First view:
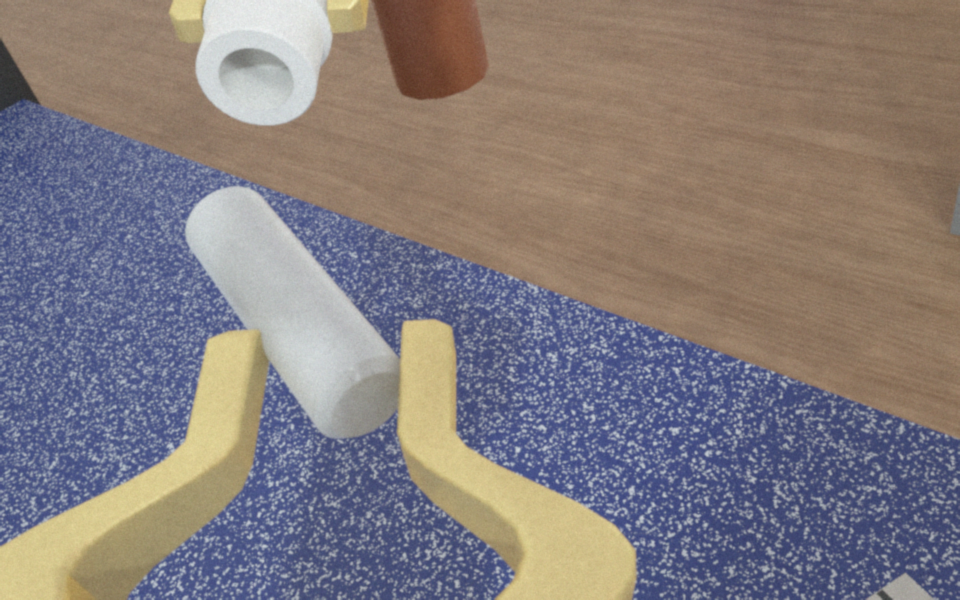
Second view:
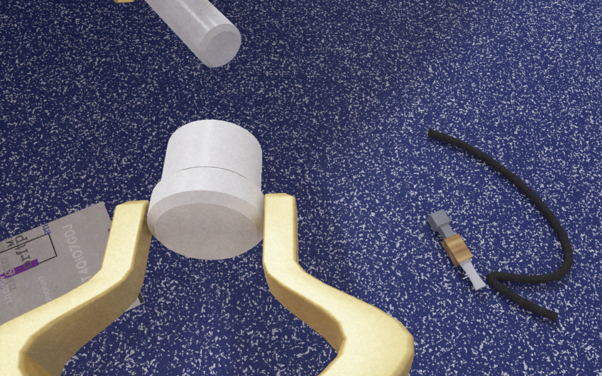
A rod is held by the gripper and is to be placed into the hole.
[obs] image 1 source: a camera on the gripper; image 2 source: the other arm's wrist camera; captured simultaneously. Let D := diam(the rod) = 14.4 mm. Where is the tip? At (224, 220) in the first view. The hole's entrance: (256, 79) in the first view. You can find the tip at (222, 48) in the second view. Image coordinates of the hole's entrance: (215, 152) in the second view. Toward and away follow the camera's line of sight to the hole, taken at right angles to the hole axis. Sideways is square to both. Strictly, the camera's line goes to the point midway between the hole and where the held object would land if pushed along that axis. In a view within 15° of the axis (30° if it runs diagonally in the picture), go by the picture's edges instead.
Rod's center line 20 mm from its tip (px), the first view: (277, 287)
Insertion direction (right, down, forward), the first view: [-0.02, -0.77, 0.64]
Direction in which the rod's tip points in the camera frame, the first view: [-0.58, -0.57, 0.58]
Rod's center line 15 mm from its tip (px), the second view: (198, 23)
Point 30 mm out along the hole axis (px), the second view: (223, 73)
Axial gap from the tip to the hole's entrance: 40 mm
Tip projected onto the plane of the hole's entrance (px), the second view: (211, 149)
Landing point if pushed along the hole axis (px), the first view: (259, 75)
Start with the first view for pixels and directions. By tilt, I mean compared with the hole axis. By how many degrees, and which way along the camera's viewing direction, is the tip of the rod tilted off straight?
19° away from the camera
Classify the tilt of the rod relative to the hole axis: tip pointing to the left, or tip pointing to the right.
Left
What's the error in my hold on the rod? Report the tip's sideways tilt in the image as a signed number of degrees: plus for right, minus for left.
-29°
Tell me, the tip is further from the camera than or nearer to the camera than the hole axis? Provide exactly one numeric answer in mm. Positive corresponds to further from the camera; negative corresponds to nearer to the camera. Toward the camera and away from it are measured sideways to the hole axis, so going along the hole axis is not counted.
-1
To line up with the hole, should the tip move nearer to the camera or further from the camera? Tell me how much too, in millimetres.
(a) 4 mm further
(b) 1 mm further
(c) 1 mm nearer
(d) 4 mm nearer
b
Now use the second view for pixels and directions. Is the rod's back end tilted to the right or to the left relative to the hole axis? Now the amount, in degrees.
34° left
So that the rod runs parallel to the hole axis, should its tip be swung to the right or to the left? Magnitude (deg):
34° left
